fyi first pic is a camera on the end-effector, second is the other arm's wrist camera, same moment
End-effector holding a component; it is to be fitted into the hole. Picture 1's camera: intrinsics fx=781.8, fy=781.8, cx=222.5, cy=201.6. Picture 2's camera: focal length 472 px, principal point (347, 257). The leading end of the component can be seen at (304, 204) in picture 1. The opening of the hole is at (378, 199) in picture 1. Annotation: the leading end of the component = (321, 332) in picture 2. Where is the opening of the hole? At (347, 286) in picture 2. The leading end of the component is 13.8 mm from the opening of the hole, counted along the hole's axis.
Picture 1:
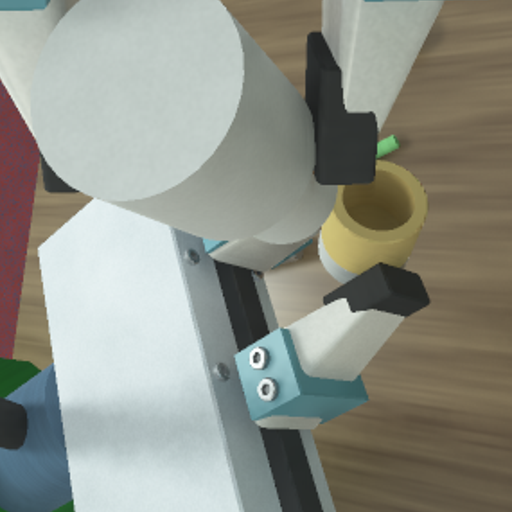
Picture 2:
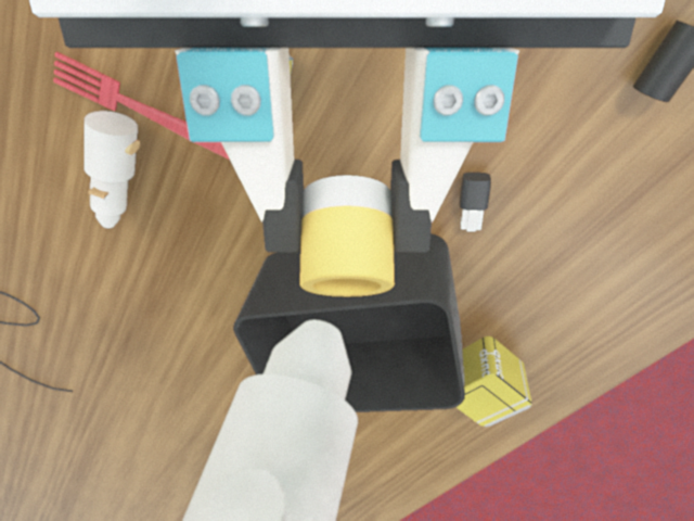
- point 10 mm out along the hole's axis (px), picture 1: (386, 175)
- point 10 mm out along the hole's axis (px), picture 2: (347, 327)
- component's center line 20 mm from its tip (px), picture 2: (289, 432)
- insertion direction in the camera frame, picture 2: [0.00, -0.96, 0.28]
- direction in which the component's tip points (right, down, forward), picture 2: [0.23, -0.72, 0.66]
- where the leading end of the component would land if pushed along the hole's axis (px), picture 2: (322, 263)
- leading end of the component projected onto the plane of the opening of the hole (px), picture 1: (299, 236)
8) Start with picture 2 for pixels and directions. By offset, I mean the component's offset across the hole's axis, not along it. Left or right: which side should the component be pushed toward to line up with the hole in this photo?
right
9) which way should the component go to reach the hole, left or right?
right
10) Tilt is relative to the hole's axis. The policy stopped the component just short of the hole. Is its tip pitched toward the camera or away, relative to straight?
Its tip is pitched away from the camera.
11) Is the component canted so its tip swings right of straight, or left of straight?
Right
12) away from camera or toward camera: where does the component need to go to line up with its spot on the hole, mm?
away from camera, 20.3 mm
